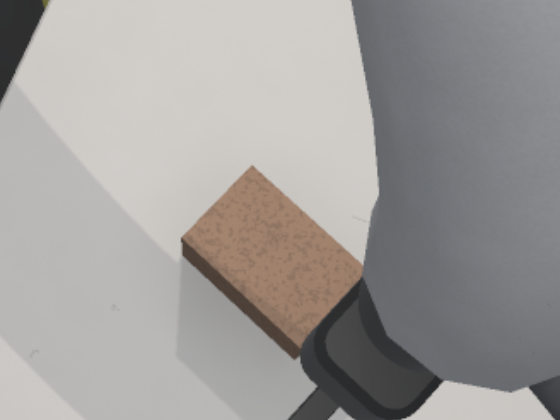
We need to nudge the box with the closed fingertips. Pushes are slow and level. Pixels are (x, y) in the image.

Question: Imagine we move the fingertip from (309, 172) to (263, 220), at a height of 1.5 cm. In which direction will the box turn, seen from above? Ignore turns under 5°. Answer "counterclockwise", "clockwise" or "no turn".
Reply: counterclockwise
